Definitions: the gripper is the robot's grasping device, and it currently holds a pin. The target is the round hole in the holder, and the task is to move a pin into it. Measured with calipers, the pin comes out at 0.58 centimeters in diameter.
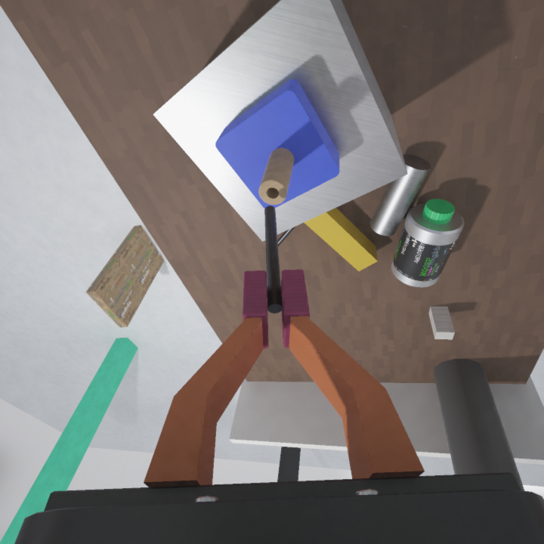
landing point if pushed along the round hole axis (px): x=272, y=200
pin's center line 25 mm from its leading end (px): x=271, y=240
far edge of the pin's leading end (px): x=268, y=214
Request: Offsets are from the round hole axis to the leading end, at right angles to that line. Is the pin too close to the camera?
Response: No.
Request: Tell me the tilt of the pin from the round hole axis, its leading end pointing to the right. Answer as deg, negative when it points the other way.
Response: -10.2
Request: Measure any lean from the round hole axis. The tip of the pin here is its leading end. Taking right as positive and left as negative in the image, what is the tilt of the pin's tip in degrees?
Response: -10.2°
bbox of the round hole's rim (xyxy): [266, 187, 278, 198]
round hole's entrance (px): x=272, y=193
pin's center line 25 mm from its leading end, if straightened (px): x=261, y=240
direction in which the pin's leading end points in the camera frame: [-0.03, -0.71, 0.70]
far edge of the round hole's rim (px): x=271, y=198
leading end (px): x=269, y=210
